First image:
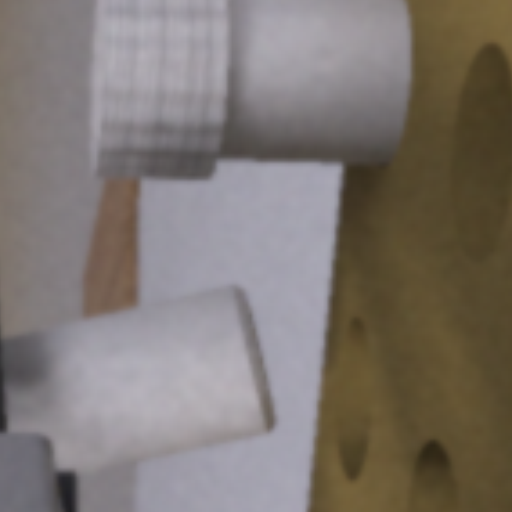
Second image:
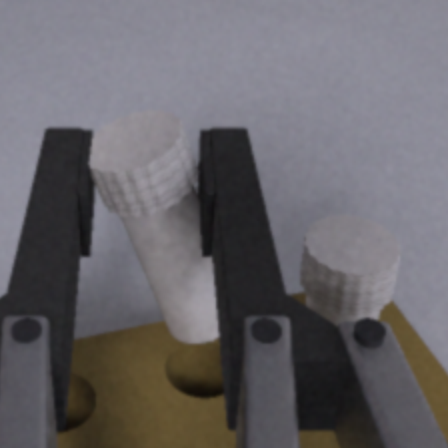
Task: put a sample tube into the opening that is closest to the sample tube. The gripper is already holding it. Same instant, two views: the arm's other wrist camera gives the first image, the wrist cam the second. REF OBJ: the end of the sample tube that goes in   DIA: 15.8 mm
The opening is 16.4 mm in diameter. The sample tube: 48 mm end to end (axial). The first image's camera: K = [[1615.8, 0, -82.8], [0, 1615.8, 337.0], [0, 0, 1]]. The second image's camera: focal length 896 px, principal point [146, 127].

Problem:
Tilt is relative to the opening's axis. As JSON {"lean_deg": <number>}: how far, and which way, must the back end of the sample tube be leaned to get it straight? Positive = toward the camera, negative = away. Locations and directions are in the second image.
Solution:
{"lean_deg": -1.9}
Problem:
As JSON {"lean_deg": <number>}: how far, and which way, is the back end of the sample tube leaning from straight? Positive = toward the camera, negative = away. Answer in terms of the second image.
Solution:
{"lean_deg": 1.9}
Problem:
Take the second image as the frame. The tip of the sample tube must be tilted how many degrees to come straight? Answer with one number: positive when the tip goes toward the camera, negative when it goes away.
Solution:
+1.9°
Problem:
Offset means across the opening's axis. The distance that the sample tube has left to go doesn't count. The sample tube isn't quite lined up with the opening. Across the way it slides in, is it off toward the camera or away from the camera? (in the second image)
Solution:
away
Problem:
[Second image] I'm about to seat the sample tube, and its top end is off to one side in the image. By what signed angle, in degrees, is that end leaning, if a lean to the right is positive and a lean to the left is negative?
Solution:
-18.0°
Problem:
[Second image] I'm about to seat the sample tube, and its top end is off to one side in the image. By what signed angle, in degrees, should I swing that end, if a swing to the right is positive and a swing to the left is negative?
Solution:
18.0°
